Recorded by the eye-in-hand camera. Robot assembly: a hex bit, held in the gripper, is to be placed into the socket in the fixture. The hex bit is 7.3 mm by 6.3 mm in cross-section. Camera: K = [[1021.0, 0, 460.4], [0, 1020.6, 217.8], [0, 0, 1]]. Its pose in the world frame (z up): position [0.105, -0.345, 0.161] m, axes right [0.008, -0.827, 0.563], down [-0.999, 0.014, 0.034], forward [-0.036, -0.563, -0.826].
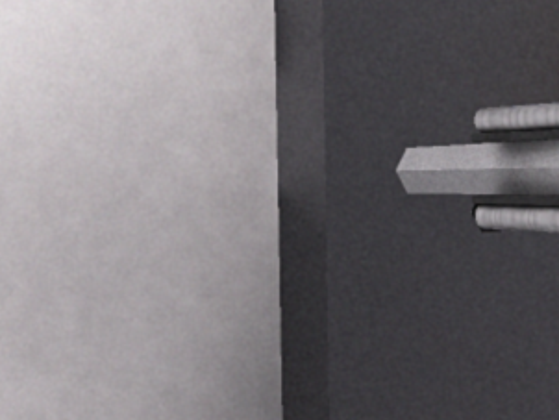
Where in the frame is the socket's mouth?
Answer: (491, 210)
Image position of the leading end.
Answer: (416, 170)
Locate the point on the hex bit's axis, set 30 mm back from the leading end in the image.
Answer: (550, 167)
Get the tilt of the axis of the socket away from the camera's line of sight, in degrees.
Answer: 36 deg
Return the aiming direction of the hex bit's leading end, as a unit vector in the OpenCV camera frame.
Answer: [-0.56, -0.03, 0.83]
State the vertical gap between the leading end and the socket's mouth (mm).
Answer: 19.0 mm
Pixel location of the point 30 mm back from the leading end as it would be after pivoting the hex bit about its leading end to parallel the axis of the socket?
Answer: (550, 169)
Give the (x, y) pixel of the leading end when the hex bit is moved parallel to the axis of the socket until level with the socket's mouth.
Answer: (353, 171)
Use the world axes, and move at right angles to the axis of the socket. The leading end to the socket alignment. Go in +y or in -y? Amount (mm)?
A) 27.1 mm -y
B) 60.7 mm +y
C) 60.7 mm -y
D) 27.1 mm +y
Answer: A
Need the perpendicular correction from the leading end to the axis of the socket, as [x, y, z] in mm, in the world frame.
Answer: [-6.5, -27.1, 0.0]
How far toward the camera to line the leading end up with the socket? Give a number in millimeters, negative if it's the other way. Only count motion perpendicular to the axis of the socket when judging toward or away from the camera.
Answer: -27.2
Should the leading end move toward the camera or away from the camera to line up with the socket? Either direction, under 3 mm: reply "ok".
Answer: away
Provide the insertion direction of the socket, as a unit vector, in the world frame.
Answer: [0.00, 0.00, -1.00]
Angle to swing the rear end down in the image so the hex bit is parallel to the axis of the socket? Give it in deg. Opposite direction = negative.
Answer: 0
